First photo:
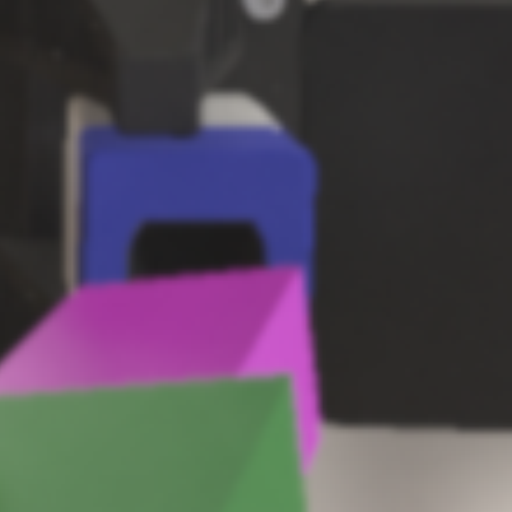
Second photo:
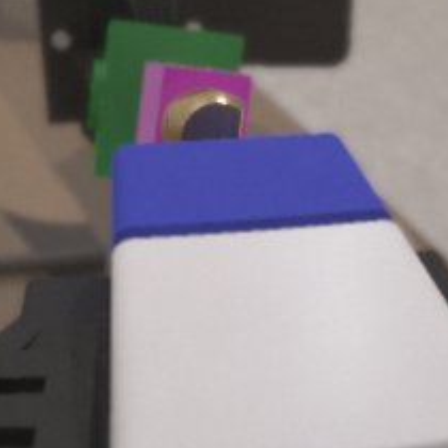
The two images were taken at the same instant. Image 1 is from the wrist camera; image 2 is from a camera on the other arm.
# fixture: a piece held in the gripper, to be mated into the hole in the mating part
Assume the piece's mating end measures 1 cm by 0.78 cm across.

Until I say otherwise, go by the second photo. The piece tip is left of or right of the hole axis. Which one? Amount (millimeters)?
1.5 mm right

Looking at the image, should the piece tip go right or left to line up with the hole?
left

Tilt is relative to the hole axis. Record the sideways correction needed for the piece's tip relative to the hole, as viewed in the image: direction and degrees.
Left, 6°

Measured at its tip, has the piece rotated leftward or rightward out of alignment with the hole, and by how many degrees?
Rightward, 6°

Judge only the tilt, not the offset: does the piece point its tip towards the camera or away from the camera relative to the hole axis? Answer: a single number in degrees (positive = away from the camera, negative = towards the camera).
-16

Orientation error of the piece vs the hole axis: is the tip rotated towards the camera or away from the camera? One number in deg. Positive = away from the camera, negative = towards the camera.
-16

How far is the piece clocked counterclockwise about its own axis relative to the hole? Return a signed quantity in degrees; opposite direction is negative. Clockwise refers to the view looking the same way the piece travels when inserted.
+10
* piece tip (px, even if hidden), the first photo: (235,308)
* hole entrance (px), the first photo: (197,265)
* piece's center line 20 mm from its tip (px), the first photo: (177,396)
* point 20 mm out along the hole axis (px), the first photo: (224,326)
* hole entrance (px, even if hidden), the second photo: (229,239)
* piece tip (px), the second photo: (217,139)
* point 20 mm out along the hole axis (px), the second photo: (205,146)
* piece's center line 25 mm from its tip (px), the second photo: (190,120)
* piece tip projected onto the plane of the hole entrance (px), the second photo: (245,231)
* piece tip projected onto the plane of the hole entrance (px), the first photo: (205,248)
